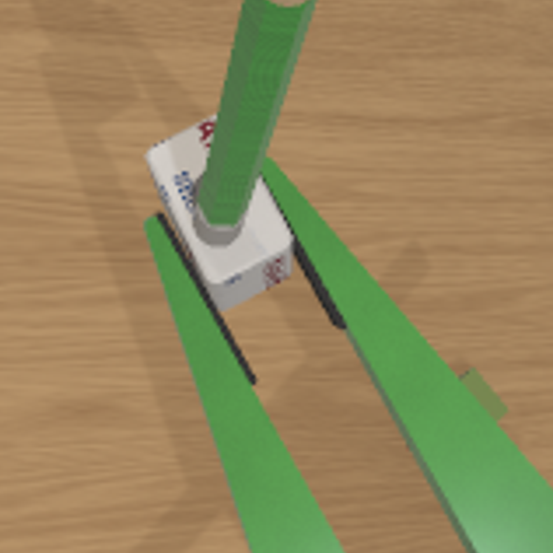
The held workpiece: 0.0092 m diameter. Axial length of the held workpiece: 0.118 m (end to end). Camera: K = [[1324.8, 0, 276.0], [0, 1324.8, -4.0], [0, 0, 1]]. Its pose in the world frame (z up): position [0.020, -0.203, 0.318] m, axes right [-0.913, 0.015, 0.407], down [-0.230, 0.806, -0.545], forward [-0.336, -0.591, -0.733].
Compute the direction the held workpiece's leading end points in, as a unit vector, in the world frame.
[-0.29, -0.15, -0.95]
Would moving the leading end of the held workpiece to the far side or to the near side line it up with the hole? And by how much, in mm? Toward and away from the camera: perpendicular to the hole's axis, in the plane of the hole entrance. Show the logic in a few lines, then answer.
Leading end at (217, 224), hole at (217, 194)
Gap along the axis ≈ 0.7 mm
Pushed straight in, it lands at (217, 225)
Its miss has a component of 30.8 px to the near side
Scale that way ≈ 5.21 px/mm
Offset = 30.8 / 5.21 = 5.9 mm
Answer: 5.9 mm to the far side
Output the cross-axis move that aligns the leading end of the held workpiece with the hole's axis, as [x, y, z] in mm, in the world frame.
[0.5, -5.9, 1.2]
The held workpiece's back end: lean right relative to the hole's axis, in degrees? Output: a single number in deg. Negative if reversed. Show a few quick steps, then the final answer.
Leading end at (217, 224)
50 mm back along its center line: (245, 122)
If it were straight, that would be at (200, 143)
The difference has a component of 49.1 px right
At about 6.57 px/mm, that's 49.1 / 6.57 = 7.5 mm
Its back end leans asin(7.5 / 50) = 9° that way, so its leading end points left
Answer: 9
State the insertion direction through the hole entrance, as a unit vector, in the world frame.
[-0.41, -0.21, -0.89]
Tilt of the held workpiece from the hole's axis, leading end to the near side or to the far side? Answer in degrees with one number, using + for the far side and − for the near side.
-2
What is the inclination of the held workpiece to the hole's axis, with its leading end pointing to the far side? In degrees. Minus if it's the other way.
-2
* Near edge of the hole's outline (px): (223, 220)
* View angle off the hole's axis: 16 degrees
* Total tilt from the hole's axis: 9 degrees
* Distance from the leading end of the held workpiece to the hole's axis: 6.0 mm
